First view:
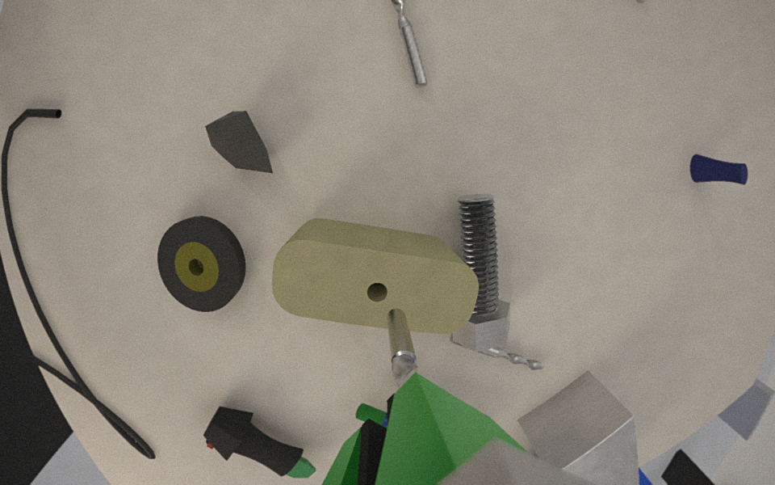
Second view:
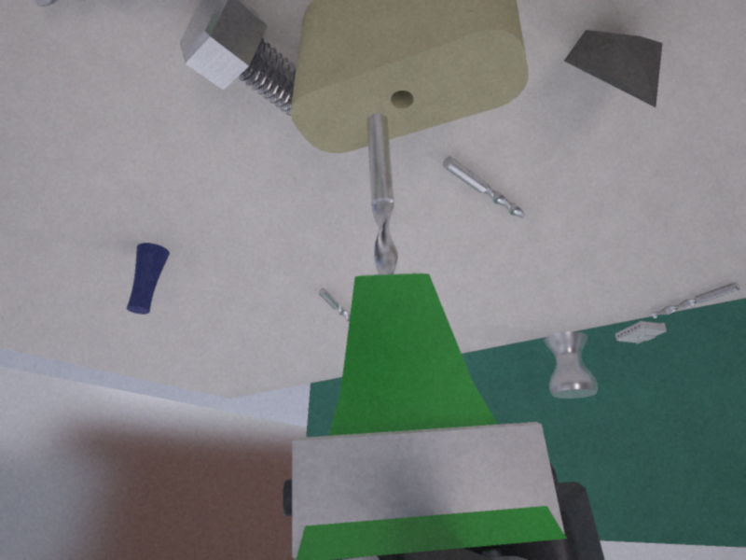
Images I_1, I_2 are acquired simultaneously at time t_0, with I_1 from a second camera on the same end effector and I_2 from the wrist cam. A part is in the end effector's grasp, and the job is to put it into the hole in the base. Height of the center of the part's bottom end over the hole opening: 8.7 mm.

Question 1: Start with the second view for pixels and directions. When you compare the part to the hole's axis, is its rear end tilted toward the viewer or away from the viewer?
Away
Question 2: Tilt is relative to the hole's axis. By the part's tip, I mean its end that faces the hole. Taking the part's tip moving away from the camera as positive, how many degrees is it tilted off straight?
-2°
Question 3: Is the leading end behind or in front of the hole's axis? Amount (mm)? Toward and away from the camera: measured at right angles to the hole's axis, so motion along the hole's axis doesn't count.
In front, 1 mm
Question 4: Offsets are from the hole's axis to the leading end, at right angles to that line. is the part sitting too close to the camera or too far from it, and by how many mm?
too close to the camera, 1 mm
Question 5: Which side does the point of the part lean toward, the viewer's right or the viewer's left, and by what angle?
The viewer's left, 4°
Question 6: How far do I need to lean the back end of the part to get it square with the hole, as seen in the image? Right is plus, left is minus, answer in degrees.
-4°
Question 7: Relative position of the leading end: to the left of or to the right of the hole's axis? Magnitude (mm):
Left, 7 mm
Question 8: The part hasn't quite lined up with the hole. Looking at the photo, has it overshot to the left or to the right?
It has overshot to the left.
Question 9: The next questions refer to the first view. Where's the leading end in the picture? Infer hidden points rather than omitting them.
[396, 316]
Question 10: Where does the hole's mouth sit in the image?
[377, 292]
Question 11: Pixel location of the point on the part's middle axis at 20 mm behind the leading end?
[401, 346]
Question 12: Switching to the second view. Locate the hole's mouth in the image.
[402, 99]
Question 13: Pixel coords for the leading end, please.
[377, 119]
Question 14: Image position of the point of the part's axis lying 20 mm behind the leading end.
[381, 178]
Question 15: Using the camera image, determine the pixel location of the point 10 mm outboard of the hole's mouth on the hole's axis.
[402, 125]
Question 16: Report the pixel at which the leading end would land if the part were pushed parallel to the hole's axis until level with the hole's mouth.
[377, 96]
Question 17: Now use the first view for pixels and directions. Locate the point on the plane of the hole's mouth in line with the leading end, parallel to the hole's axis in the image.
[393, 305]
